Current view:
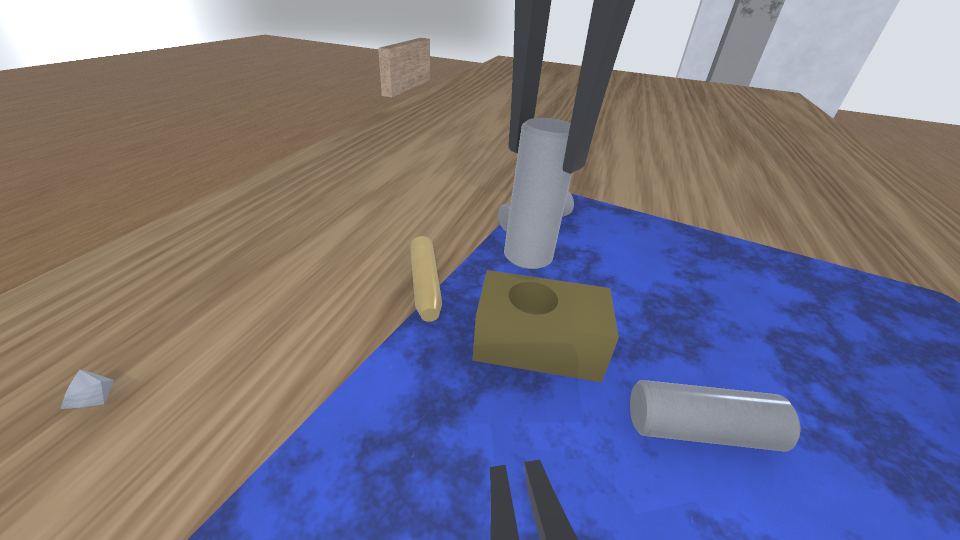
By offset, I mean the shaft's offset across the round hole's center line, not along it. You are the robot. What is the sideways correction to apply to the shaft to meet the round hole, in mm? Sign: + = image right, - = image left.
+7.2 mm
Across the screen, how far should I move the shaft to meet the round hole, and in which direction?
7.2 mm to the right
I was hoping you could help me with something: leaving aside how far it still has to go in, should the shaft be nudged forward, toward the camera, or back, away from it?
forward
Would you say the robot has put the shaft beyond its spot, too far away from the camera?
Yes
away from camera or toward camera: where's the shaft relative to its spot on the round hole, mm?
away from camera, 3.1 mm
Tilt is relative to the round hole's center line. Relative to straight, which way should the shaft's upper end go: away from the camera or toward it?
Its upper end should go toward the camera.
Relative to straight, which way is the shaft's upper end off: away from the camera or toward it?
Its upper end is off away from the camera.
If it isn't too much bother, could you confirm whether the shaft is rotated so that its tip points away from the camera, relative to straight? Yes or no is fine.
No
